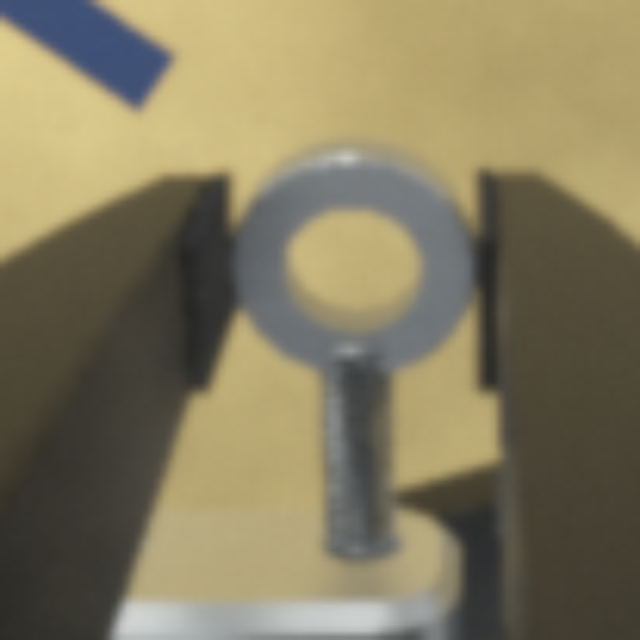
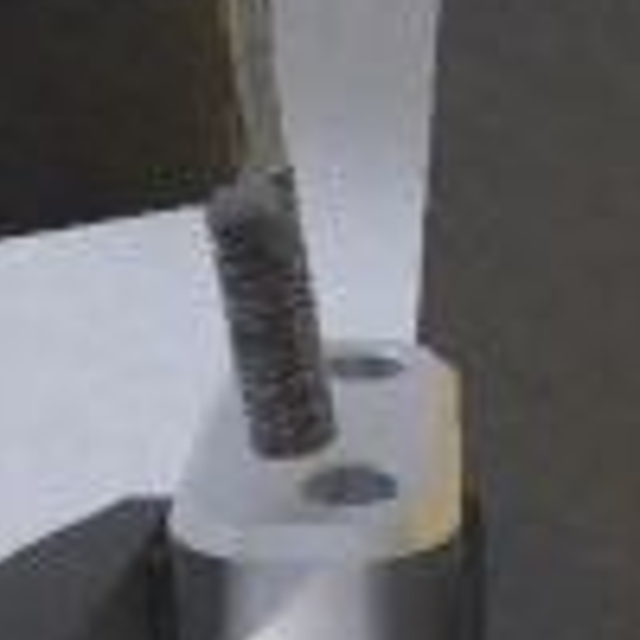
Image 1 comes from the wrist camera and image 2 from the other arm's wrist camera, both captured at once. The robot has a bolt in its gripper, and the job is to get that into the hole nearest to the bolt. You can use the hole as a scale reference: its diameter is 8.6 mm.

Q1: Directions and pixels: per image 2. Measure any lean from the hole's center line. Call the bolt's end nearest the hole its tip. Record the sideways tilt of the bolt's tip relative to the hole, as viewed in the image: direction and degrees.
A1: Right, 7°
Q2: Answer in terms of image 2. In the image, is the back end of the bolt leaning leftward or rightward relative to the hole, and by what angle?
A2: Leftward, 7°
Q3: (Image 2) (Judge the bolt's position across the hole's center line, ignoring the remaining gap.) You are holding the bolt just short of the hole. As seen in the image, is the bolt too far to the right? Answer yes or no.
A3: No
